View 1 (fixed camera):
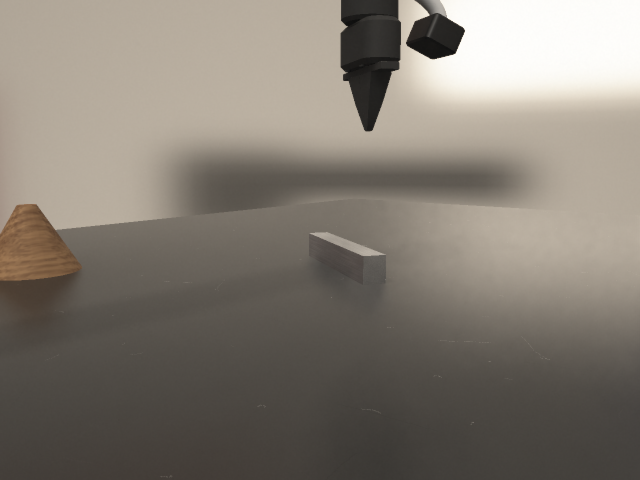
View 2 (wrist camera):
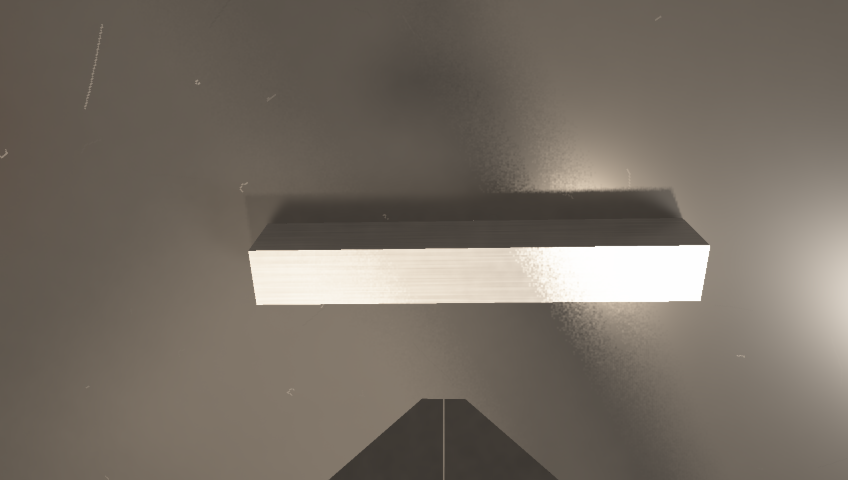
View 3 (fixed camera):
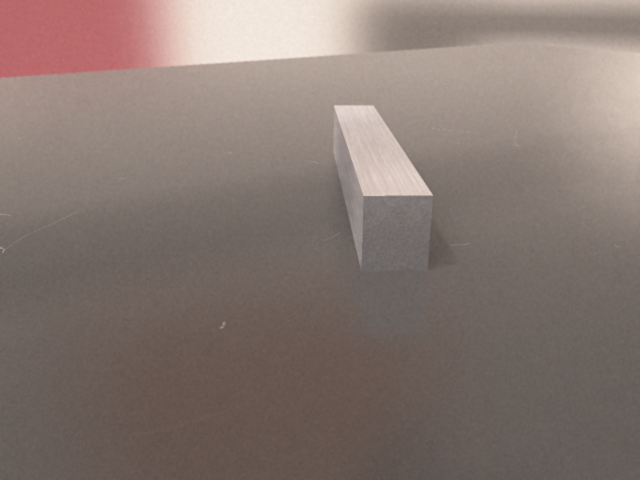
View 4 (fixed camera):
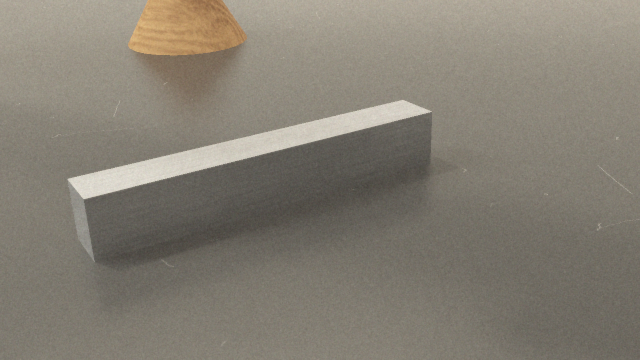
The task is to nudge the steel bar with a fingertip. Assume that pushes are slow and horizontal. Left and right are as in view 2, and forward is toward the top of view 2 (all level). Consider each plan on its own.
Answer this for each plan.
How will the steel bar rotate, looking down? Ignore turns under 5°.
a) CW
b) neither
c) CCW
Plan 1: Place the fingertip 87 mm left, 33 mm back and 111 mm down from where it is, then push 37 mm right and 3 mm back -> b
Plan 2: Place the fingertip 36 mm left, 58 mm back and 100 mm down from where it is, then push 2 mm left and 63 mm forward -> a
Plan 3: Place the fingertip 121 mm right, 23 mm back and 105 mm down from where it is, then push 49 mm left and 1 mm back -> b
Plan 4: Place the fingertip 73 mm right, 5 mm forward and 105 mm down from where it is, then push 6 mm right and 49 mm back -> a
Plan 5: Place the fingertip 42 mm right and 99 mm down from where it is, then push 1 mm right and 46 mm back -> a
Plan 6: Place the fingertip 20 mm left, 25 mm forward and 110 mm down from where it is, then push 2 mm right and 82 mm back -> c
